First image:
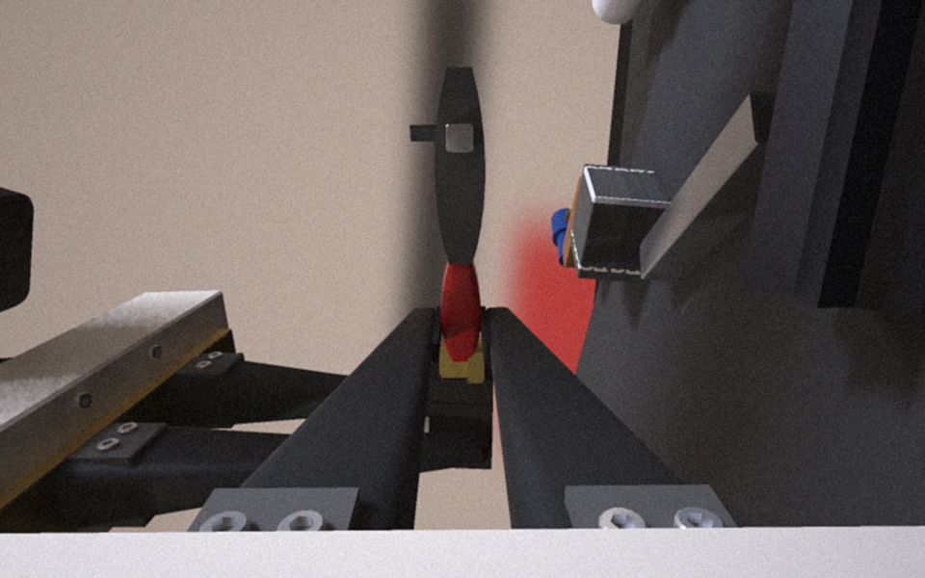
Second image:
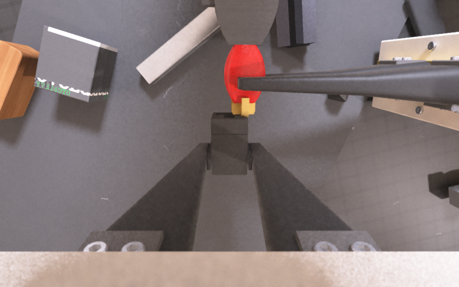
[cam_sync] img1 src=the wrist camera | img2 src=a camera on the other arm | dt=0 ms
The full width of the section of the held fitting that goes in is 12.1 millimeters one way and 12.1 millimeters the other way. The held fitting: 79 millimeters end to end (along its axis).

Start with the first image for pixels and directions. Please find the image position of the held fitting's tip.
[461, 375]

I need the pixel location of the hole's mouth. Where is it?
[462, 364]

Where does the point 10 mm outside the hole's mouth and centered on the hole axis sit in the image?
[462, 332]

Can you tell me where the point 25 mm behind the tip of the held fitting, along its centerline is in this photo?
[460, 289]

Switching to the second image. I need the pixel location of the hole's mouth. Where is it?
[229, 115]

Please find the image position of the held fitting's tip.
[243, 114]

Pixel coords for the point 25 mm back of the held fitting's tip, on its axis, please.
[244, 64]

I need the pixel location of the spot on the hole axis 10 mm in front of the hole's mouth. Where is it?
[229, 95]

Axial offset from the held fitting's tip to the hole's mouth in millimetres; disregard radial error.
0.1 mm

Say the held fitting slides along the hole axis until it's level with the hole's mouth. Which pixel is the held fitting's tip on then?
[243, 115]

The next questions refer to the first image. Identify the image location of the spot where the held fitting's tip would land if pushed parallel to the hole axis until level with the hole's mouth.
[461, 375]

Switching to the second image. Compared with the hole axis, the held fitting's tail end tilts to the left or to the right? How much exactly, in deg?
0°

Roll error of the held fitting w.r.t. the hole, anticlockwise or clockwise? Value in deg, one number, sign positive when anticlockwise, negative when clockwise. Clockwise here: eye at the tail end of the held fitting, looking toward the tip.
4

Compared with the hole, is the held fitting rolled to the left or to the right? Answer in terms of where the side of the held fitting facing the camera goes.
Right

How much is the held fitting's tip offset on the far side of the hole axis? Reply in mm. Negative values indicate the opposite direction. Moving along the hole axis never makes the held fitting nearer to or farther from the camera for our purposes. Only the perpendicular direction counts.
0.5

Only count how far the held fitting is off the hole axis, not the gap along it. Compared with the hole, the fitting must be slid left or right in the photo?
Left
